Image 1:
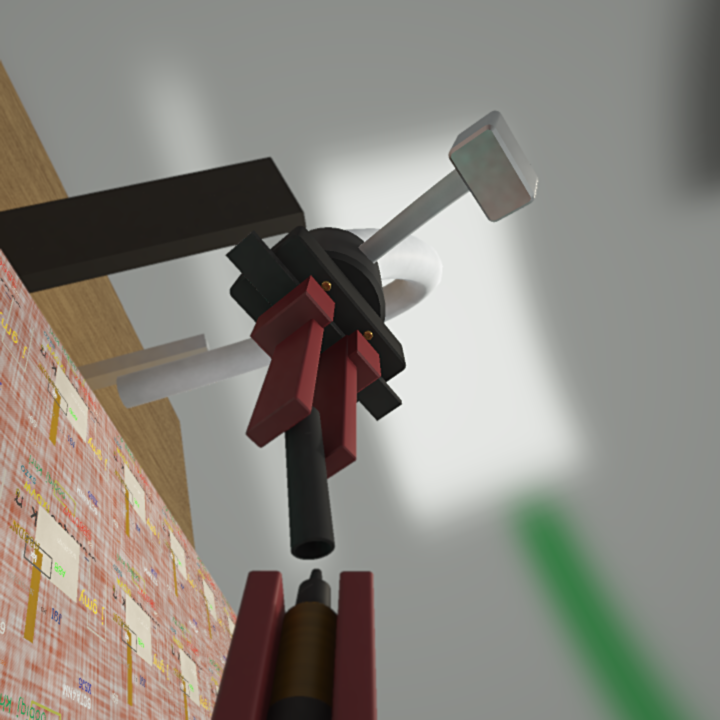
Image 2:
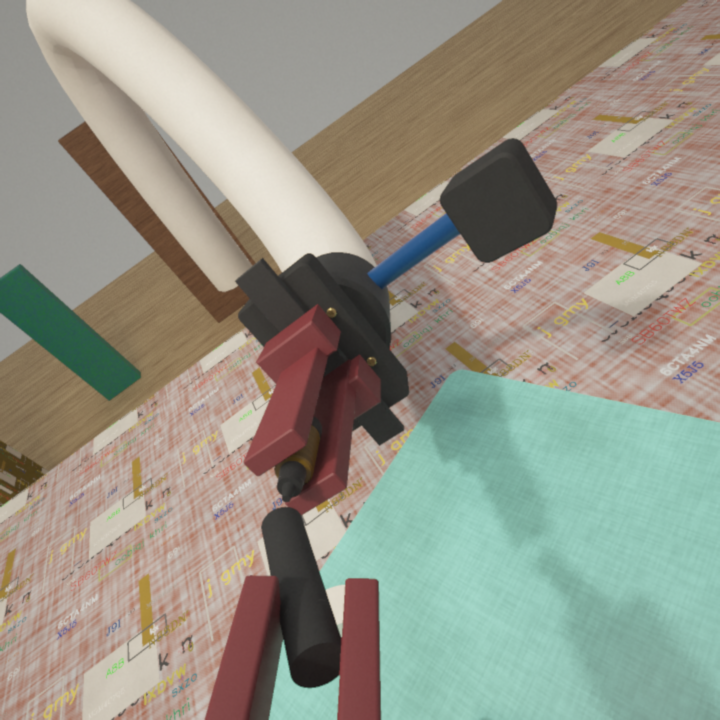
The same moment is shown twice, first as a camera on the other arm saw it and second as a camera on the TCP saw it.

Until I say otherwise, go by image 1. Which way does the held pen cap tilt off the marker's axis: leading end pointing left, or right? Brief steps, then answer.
Leading end at [313, 549]
30 mm back along its center line: [305, 464]
If it were straight, that would be at [320, 483]
The difference has a component of 16.7 px left
At about 2.98 px/mm, that's 16.7 / 2.98 = 5.6 mm
Its back end leans asin(5.6 / 30) = 11° that way, so its leading end points right
Answer: Right

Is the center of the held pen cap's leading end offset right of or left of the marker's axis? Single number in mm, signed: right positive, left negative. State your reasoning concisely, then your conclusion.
Leading end at [313, 549], marker at [316, 572]
Gap along the axis ≈ 9.1 mm
Pushed straight on, it lands at [310, 575]
Its miss has a component of 6.1 px left
Scale that way ≈ 3.69 px/mm
Offset = 6.1 / 3.69 = 1.7 mm
Answer: -1.7

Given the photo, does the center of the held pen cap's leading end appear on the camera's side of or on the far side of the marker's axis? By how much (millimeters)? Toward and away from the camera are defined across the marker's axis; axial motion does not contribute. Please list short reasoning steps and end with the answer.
Image 1: leading end at [313, 549], marker at [316, 572]
Image 2: leading end at [282, 523], marker at [286, 499]
Let g be the gap along the axis, d the offset away from image 1's camera, and s the offset to the right in image 1
s ≈ -1.7 mm
In image 1 it looks 5.8 mm out along the axis: 0.74 g - 0.67 d - 0.01 s = 5.8
In image 2 it looks 7.5 mm out along the axis: 0.65 g + 0.66 d - 0.38 s = 7.5
Solving: g = 9.1 mm, d = 1.4 mm
Answer: Far side, 1.4 mm

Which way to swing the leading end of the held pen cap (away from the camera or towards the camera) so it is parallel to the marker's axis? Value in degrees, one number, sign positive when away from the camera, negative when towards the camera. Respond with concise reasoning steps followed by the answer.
Leading end at [313, 549]
30 mm back along its center line: [305, 464]
If it were straight, that would be at [320, 483]
The difference has a component of 20.8 px towards the camera
At about 2.41 px/mm, that's 20.8 / 2.41 = 8.6 mm
Its back end leans asin(8.6 / 30) = 17° that way, so its leading end points away from the camera
Answer: -17
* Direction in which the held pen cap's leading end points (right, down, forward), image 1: [0.15, 0.68, -0.72]
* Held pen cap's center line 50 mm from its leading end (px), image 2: [318, 662]
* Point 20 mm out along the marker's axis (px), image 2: [274, 544]
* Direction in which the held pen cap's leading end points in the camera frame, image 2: [-0.30, -0.33, 0.90]
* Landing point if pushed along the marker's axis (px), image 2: [287, 504]

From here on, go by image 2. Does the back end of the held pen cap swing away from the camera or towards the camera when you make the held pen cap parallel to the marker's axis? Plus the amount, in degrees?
Away, 9°

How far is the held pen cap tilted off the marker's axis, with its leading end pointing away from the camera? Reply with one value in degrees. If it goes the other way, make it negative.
9
